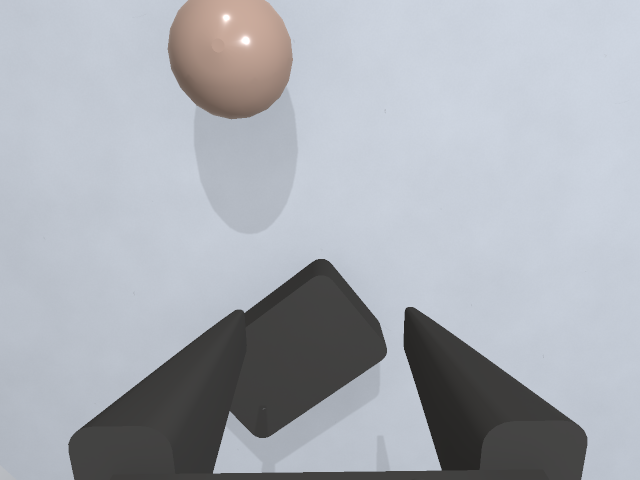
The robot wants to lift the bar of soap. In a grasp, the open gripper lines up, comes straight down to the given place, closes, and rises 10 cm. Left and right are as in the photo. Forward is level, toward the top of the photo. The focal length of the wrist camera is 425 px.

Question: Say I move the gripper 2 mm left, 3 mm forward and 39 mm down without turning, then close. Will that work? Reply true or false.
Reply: false
